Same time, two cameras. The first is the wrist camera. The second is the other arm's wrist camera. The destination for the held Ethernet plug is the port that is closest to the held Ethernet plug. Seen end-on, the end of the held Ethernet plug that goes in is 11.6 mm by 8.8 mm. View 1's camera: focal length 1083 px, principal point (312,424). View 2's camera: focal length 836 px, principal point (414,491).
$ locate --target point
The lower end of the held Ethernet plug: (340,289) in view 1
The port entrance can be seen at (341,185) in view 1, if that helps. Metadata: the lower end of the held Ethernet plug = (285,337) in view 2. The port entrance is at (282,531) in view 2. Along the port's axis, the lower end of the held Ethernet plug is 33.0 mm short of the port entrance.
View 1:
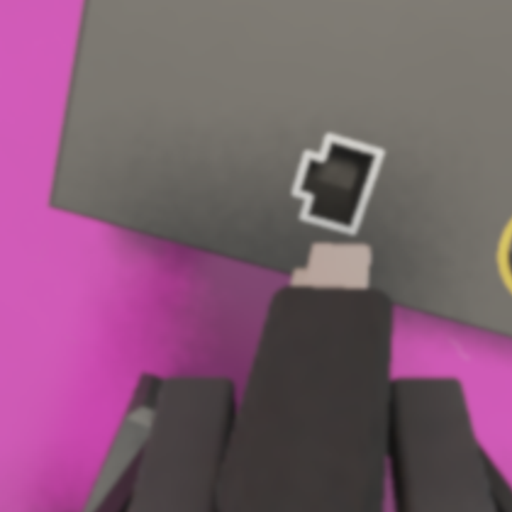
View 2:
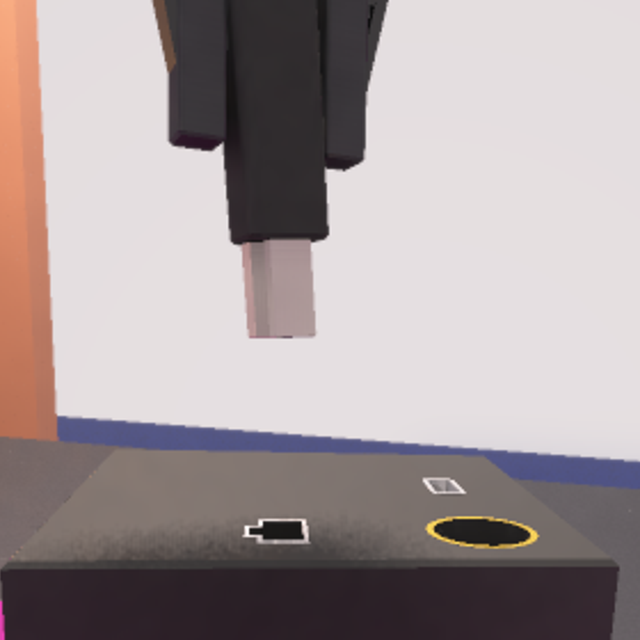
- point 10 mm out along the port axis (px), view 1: (341,212)
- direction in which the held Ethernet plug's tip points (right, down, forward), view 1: [0.09, -0.51, 0.85]
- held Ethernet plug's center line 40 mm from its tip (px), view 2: (268,72)
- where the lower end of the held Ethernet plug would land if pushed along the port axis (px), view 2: (282,531)
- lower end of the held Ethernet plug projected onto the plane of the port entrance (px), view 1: (341,184)
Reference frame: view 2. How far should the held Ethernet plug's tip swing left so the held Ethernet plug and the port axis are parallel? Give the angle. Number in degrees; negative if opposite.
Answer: 5
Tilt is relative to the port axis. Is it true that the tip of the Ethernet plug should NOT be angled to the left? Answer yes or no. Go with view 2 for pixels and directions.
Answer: no
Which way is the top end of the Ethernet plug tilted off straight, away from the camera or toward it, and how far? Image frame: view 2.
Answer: Away from the camera, 2 degrees
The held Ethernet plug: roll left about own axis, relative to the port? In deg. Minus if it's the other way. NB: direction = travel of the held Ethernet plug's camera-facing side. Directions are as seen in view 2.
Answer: -17
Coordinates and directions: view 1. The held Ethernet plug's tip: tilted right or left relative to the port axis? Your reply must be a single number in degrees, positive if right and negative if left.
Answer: 4
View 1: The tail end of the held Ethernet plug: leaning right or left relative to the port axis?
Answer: left
